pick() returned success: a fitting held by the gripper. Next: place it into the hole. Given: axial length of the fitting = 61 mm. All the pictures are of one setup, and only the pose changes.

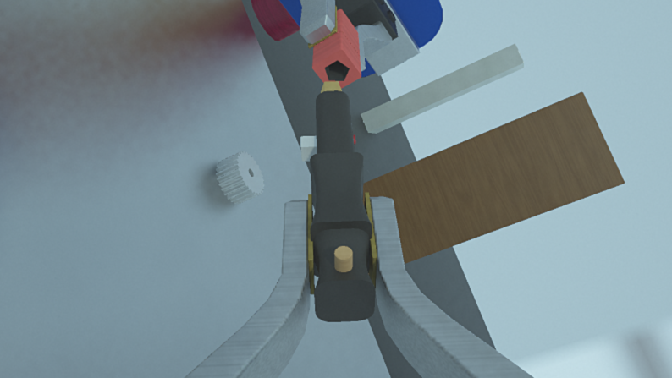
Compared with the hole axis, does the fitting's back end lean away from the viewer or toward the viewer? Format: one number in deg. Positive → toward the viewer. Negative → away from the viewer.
0.2

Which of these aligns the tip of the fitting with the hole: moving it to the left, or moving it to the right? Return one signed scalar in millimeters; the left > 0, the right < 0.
-1.4

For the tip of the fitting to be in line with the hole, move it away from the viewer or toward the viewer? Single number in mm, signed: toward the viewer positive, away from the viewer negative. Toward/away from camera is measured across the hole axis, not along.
-1.5

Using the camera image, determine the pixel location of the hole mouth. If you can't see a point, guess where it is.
[336, 71]

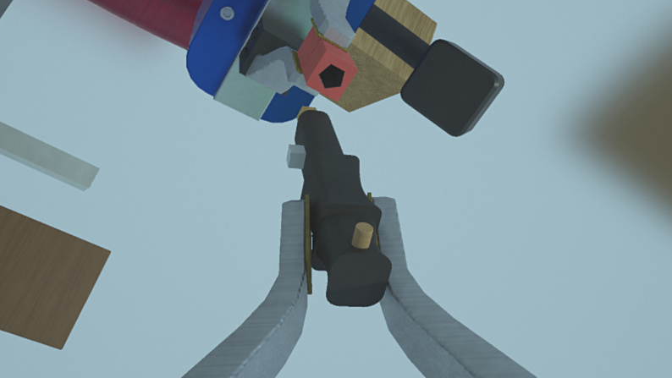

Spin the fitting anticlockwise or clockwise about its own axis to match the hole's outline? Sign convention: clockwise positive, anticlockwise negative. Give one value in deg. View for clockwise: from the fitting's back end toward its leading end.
20.8

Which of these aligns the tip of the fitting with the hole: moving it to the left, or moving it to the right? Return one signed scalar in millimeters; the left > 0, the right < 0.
-8.4

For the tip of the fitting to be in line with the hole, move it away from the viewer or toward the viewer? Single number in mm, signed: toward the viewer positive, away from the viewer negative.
7.2

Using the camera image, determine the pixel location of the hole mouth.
[332, 77]

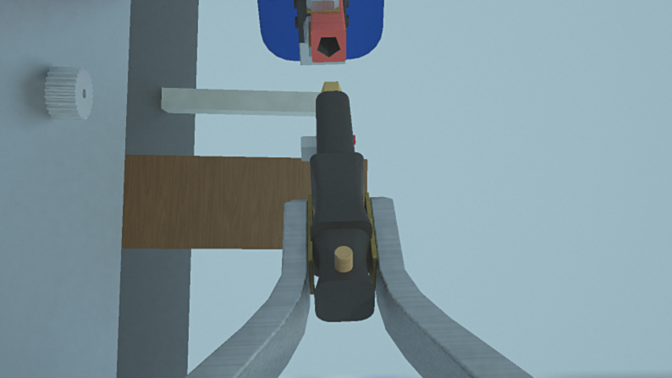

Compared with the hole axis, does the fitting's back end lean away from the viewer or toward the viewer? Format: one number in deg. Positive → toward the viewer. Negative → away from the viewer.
0.0

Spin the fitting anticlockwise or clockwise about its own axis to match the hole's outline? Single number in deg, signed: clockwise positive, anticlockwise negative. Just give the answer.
0.0

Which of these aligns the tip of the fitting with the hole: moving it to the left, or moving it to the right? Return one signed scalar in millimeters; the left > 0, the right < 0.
0.0

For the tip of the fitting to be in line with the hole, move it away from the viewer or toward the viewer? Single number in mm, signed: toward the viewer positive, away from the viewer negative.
0.0

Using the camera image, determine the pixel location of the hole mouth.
[328, 46]

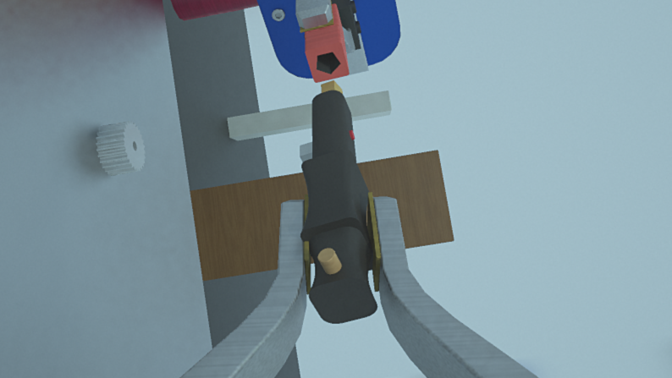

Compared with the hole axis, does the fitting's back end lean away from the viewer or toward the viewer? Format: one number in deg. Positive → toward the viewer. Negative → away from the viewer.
-0.7

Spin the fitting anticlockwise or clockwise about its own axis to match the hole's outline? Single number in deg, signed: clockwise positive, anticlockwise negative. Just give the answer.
6.1

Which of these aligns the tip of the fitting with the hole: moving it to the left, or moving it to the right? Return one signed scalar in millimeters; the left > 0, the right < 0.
0.2

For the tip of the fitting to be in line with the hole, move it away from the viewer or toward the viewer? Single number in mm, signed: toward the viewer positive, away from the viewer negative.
1.6

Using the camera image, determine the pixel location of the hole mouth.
[327, 63]

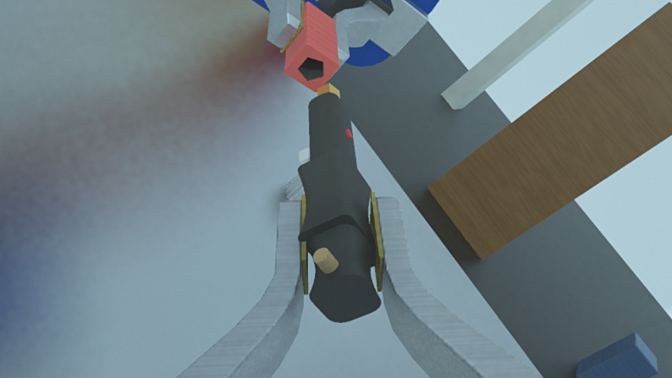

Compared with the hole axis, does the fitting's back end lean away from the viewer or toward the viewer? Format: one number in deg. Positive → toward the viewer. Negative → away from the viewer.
1.2

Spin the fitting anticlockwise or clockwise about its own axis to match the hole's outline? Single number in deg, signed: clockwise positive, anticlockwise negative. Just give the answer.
-22.8

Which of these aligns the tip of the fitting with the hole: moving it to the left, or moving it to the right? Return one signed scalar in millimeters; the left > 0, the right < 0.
3.5

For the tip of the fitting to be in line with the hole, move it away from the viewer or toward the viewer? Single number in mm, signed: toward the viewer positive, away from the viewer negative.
6.2

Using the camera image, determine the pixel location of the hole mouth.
[311, 69]

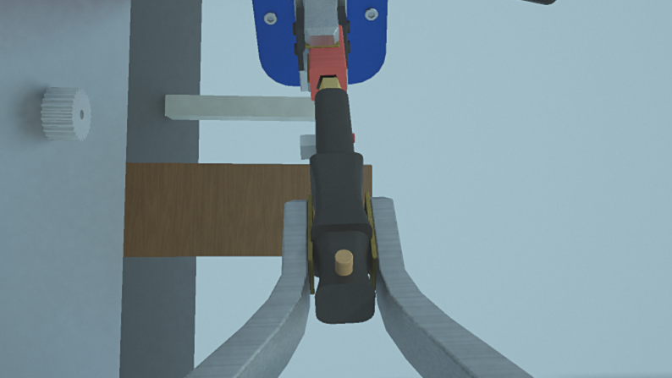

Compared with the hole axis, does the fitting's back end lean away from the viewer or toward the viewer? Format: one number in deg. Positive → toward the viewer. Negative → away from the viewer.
-2.0

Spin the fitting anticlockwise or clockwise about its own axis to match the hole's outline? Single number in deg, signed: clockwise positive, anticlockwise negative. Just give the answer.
-0.7

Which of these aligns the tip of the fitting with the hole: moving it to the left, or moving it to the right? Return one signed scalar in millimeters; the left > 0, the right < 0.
0.4

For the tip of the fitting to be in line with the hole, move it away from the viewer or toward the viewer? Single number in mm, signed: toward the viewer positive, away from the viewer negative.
-4.4

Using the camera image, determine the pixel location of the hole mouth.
[328, 84]

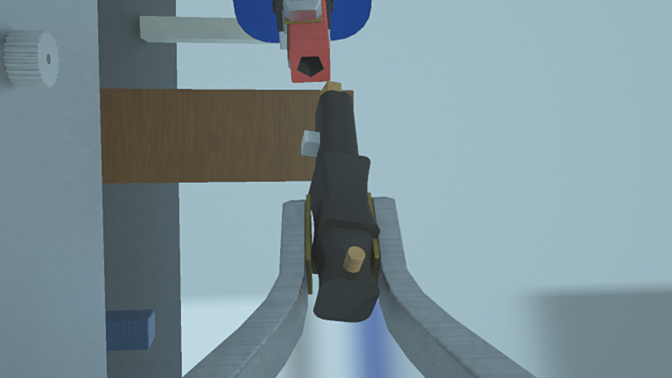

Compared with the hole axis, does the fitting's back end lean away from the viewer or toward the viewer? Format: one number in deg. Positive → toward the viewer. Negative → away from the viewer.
7.6

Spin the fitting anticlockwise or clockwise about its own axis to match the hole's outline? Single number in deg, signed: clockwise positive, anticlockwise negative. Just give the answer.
-13.4

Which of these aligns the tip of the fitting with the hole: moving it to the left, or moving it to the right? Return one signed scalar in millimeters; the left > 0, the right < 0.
4.7

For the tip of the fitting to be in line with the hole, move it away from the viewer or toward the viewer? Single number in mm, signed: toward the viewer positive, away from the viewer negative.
6.2

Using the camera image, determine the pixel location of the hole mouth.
[310, 66]

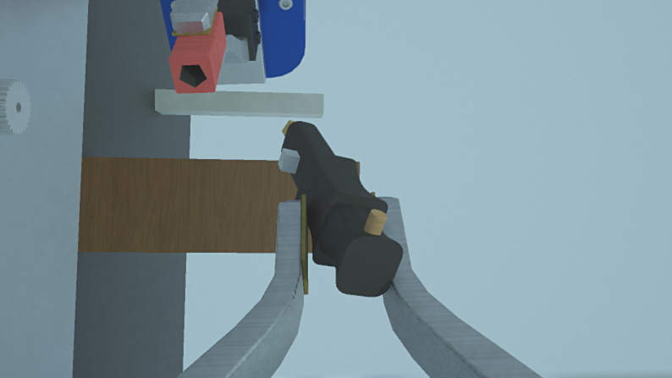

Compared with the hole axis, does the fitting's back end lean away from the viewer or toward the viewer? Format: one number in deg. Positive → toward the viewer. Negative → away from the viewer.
17.7

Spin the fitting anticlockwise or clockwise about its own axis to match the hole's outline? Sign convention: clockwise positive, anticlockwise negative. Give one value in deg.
-21.7

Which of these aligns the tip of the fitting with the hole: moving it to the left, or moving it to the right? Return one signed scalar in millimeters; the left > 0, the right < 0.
25.0

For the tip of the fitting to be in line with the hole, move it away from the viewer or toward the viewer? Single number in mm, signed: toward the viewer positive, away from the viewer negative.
9.8

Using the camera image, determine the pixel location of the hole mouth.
[192, 75]
